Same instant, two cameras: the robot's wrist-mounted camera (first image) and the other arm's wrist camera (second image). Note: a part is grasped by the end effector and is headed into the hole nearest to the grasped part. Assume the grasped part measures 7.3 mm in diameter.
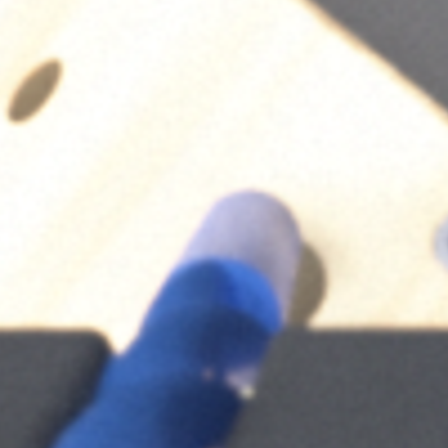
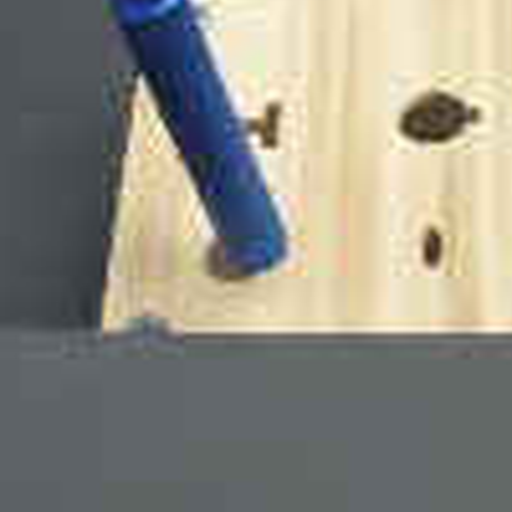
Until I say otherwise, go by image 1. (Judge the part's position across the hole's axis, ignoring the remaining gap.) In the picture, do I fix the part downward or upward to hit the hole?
Fix it downward in the picture.
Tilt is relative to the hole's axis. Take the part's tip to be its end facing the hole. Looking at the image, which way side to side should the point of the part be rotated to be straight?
Right
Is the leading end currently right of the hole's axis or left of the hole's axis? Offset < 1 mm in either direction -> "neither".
Left
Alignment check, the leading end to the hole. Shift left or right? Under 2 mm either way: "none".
none
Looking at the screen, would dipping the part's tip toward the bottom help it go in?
Yes
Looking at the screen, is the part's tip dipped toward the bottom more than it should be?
No
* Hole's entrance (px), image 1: (275, 283)
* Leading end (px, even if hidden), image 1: (250, 236)
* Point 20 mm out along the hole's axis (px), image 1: (233, 303)
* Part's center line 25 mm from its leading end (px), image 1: (231, 284)
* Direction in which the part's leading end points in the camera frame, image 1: [-0.15, -0.19, 0.97]
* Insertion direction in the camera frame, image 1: [-0.06, -0.12, 0.99]
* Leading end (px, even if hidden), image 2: (260, 251)
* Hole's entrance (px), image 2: (236, 255)
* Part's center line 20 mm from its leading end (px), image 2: (206, 132)
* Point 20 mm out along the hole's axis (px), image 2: (204, 136)
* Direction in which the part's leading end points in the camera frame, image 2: [0.17, 0.66, 0.73]
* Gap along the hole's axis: 2.9 mm
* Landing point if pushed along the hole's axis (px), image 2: (264, 267)
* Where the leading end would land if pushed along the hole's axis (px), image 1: (256, 234)
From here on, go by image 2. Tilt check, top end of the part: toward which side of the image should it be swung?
Right
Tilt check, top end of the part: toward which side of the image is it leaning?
Left
